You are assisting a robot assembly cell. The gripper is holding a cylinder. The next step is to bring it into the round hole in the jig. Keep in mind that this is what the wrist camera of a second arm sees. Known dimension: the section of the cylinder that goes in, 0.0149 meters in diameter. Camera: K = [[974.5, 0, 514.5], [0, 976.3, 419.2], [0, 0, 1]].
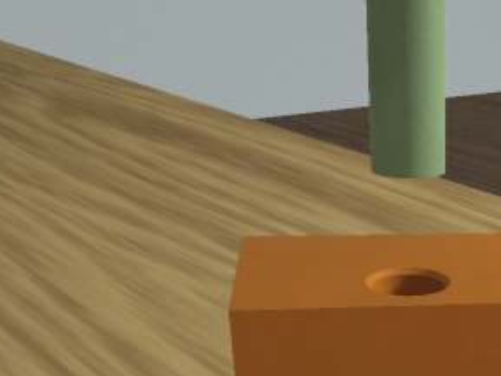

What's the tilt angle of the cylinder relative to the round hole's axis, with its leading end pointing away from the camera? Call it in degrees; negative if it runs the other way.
-2.1
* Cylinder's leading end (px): (408, 171)
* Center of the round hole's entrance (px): (408, 281)
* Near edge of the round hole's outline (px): (408, 294)
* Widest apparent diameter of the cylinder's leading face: 74 px
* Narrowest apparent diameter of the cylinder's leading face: 15 px
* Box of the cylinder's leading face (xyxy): [371, 163, 445, 178]
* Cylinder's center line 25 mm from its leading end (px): (406, 37)
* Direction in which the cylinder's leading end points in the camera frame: [-0.03, 0.90, 0.43]
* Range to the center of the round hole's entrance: 20.9 cm
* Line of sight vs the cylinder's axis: 78.8°
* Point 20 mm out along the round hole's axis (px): (407, 186)
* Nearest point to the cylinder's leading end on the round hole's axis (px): (407, 172)
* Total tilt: 2.1°
